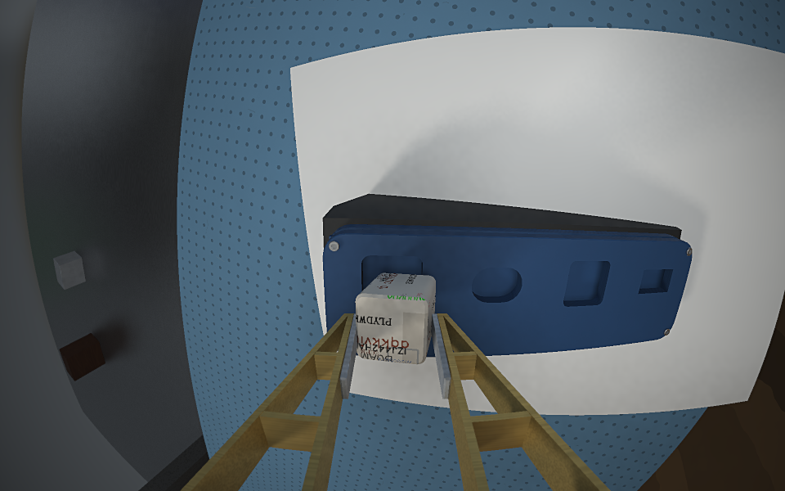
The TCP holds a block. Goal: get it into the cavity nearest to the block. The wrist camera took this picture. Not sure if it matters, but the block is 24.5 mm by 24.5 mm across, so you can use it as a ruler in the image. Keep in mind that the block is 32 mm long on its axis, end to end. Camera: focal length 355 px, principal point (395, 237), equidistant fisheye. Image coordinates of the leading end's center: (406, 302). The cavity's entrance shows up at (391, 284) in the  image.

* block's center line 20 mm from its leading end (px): (396, 318)
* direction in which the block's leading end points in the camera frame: [0.19, -0.14, 0.97]
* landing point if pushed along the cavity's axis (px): (405, 291)
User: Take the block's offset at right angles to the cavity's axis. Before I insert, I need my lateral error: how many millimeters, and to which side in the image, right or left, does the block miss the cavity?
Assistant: 6.0 mm, right
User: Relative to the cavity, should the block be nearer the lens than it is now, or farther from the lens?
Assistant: Nearer
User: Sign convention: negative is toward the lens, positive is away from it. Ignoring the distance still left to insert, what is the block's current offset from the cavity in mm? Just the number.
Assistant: 3.8
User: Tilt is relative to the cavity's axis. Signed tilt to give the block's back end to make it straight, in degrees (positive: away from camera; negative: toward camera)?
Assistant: +8.1°
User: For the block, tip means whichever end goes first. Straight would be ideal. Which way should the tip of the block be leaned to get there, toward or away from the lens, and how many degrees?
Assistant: Toward the lens, 8.1°
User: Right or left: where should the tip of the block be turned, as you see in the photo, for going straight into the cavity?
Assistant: left
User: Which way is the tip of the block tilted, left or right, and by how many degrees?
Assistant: Right, 11.0 degrees
